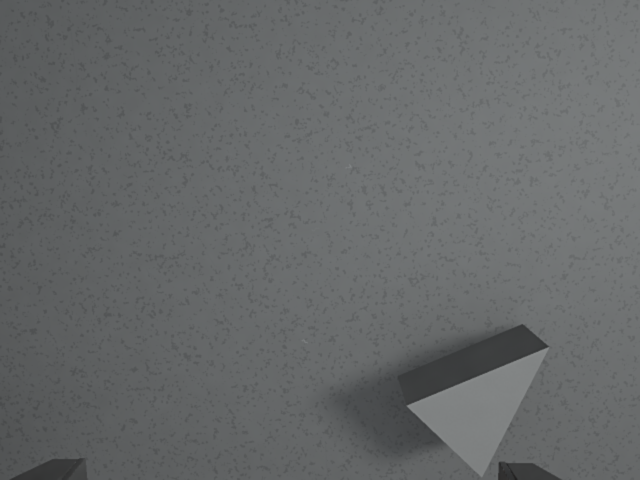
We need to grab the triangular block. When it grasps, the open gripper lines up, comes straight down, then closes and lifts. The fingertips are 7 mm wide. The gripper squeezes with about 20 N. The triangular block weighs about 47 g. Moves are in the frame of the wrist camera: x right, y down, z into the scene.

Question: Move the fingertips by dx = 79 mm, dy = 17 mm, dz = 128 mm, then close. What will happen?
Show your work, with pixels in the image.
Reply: Open fingertips: (366, 389) and (572, 390)
Their height above the table: 15 mm
Way in: clear.
The fingers overlap it by 19 mm from their tips.
Width at the pads: 51 mm
Once gripped, the pads press on it about 10° from head-on.
Weight: about 47 g
Center of mass: (469, 394), 11 mm horizontally from the middle of where it's gripped
The pads can hold that.
Answer: It's held firmly, and lifts cleanly.

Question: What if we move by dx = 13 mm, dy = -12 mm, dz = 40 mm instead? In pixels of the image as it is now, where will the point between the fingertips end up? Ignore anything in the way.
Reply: (337, 380)
